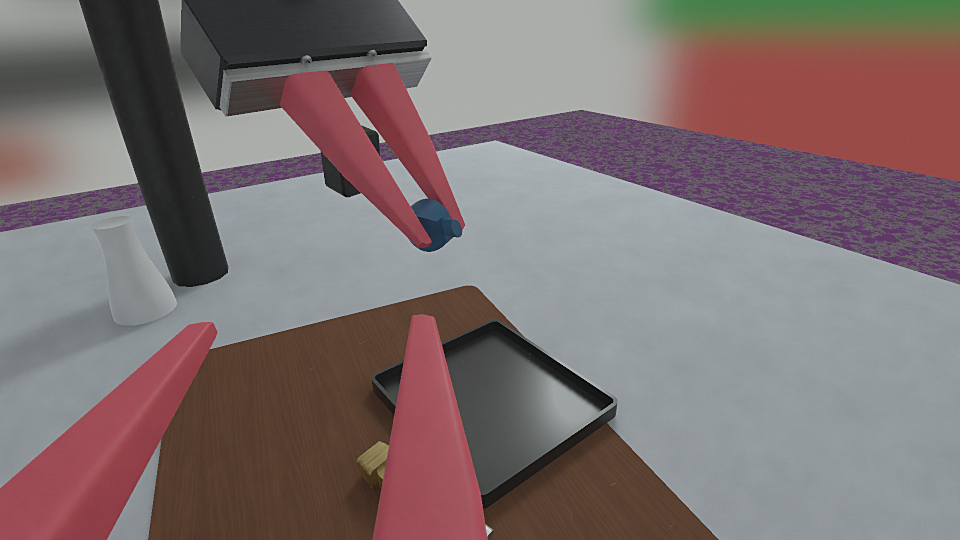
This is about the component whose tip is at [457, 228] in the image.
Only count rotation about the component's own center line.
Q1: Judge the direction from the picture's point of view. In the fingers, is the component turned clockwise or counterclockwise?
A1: Counterclockwise
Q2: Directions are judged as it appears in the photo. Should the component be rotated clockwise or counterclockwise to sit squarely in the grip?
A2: Clockwise
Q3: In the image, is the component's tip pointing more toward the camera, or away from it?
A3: Toward
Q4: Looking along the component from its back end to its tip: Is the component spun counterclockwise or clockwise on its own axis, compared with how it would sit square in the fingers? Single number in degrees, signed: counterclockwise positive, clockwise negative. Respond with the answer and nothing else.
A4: -16.7
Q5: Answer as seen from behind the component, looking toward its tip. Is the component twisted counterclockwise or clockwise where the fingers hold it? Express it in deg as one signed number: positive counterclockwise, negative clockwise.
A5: -16.7
